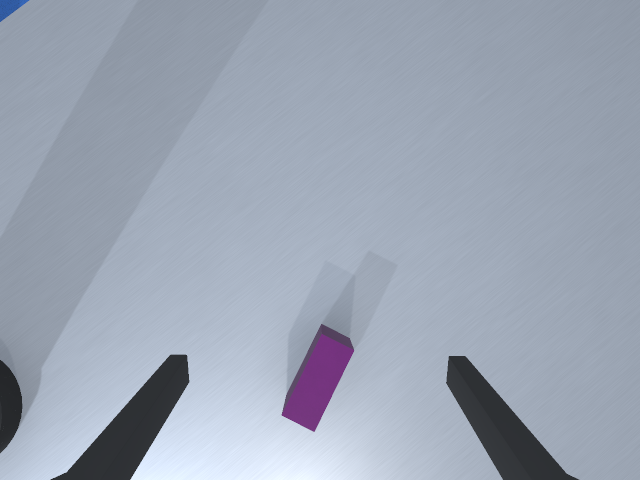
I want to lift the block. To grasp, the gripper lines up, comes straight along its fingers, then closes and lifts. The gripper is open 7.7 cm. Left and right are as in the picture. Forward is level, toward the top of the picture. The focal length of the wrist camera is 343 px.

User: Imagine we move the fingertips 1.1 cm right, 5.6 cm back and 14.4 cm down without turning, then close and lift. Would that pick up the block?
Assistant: Yes.

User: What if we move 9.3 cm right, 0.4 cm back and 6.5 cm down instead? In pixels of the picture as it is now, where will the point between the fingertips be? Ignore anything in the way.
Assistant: (509, 334)

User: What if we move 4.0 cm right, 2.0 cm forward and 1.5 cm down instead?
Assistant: (436, 294)

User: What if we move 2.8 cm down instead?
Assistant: (318, 345)

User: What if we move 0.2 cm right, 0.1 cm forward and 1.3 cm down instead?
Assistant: (323, 354)

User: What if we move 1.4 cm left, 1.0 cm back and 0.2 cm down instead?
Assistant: (271, 402)

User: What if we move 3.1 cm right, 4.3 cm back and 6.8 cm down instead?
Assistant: (381, 412)

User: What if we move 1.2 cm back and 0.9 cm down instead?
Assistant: (318, 398)
